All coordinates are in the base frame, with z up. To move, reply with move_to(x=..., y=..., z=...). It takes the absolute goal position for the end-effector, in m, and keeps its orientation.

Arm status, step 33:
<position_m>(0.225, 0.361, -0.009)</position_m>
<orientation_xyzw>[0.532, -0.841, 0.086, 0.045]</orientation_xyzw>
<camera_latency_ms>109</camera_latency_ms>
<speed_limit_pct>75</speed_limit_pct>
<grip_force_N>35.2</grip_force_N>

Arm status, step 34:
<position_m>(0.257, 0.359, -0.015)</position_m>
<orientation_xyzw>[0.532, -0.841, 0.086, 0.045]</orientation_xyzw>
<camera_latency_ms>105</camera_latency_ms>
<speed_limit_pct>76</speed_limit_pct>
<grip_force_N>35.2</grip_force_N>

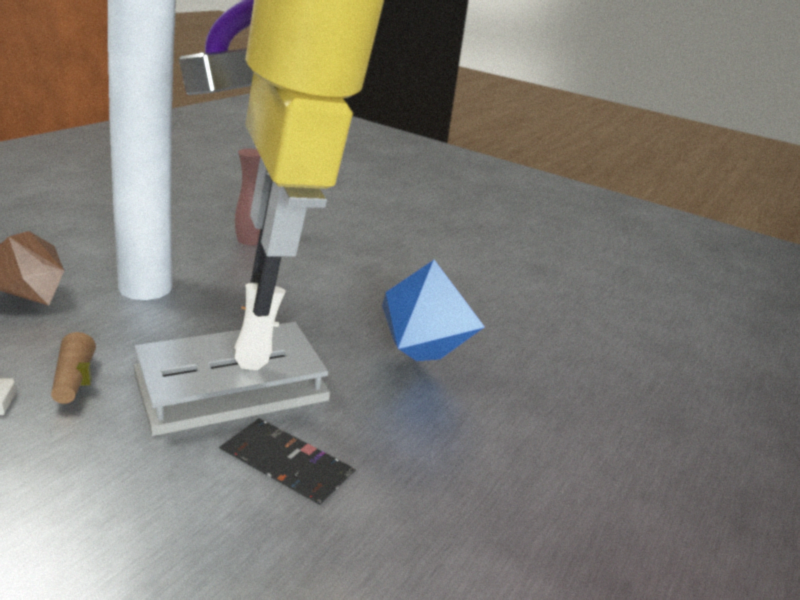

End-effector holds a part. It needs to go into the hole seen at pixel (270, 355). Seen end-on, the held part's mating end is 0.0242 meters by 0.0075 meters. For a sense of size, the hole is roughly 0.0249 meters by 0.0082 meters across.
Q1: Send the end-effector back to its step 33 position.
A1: move_to(x=0.225, y=0.361, z=-0.009)

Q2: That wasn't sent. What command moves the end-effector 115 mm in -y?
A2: move_to(x=0.257, y=0.244, z=-0.015)

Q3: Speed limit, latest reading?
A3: 76%
